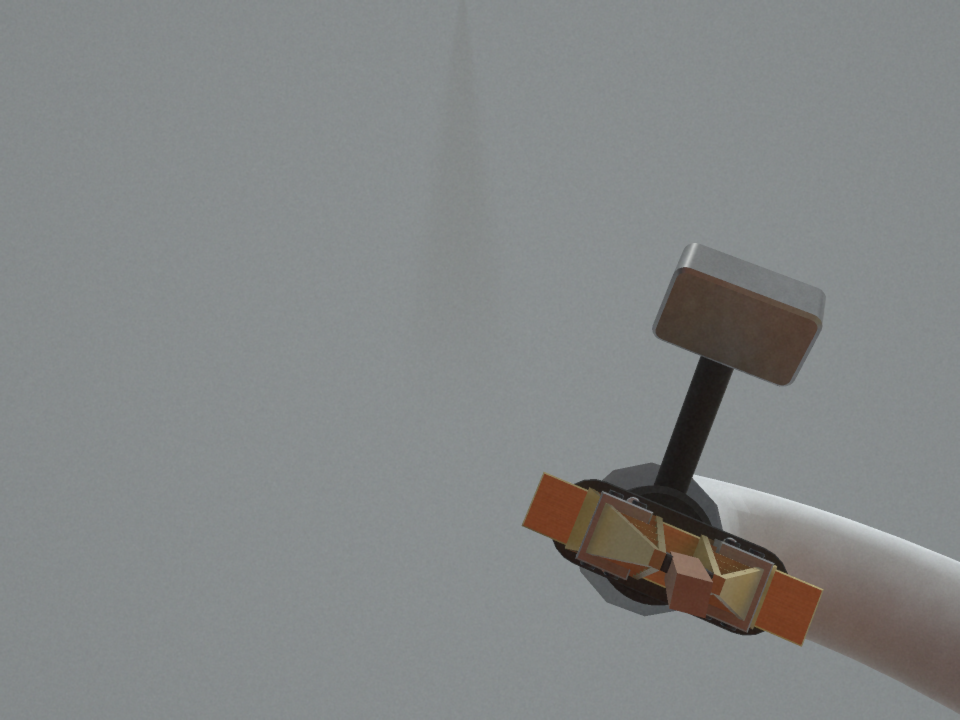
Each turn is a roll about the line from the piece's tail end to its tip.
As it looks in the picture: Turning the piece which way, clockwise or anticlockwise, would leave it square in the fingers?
Clockwise

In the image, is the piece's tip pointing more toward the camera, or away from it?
Toward

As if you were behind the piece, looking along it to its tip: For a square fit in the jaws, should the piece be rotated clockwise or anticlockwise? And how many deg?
9.0° anticlockwise

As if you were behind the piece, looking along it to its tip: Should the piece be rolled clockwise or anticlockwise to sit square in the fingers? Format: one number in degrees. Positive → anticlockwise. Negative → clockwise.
9.0

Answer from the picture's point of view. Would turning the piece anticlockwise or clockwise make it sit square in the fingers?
Clockwise
